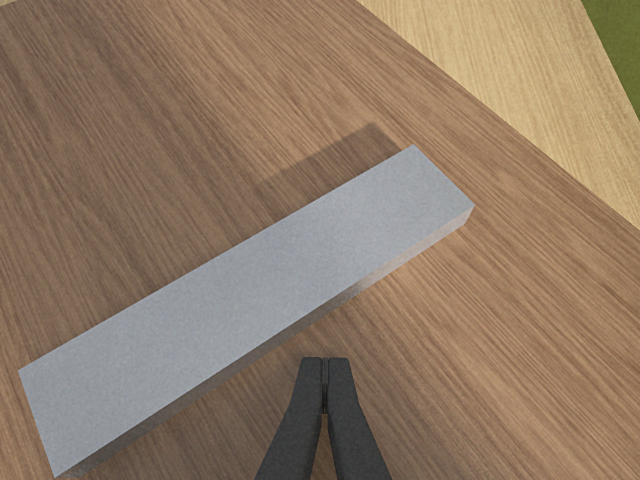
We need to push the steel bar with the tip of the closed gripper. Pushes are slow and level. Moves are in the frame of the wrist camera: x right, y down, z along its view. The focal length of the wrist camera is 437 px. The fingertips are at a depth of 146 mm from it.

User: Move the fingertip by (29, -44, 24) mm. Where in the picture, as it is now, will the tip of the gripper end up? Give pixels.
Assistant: (397, 238)

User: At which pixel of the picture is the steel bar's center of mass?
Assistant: (269, 287)

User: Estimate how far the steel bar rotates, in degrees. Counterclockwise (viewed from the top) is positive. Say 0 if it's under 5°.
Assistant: 9

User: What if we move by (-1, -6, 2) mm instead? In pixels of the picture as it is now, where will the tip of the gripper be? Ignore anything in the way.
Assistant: (322, 352)
